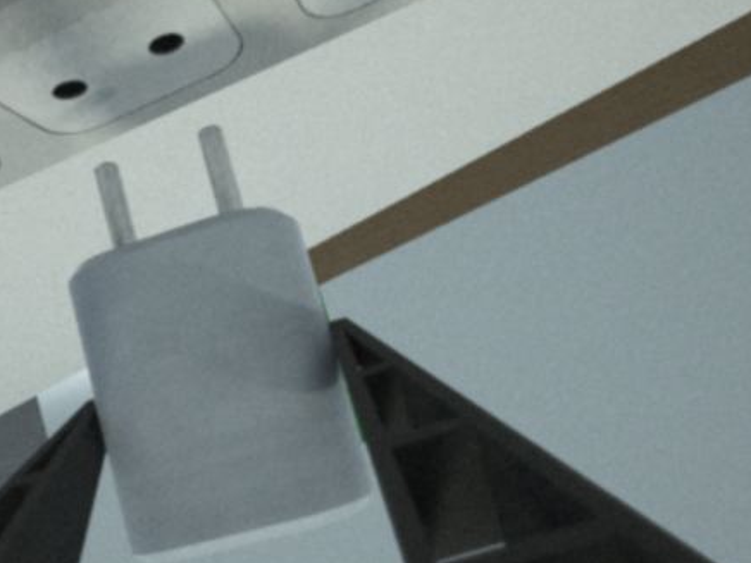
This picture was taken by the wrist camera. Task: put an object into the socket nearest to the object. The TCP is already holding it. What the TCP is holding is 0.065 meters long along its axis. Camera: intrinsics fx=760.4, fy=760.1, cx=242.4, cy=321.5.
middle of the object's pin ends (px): [156, 147]
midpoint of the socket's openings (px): [117, 67]
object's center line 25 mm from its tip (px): [193, 288]
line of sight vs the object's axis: 68°
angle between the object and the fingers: 64°
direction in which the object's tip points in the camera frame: [-0.26, -0.96, 0.14]
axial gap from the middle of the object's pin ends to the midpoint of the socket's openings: 15.5 mm
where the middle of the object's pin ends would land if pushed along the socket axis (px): [132, 66]
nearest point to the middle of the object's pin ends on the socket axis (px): [141, 149]
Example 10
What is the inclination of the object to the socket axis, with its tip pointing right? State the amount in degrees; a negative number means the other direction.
2
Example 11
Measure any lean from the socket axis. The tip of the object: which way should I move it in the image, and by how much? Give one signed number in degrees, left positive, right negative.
2°
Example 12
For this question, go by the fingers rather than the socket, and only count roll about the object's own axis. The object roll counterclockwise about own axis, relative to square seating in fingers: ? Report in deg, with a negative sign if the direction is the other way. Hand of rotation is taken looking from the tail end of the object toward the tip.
4
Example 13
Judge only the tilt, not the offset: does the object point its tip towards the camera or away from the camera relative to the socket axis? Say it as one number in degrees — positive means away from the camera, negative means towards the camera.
-1
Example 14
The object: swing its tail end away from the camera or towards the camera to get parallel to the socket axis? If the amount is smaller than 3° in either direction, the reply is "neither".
neither
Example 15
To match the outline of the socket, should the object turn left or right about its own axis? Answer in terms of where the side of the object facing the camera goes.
left
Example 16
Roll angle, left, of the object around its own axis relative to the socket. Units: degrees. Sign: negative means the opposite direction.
-5
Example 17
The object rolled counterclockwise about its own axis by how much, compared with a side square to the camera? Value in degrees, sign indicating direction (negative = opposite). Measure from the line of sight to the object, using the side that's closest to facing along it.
14
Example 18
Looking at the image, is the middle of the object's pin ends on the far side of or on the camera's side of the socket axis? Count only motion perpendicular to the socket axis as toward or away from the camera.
far side
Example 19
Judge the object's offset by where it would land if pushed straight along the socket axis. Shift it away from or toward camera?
Toward
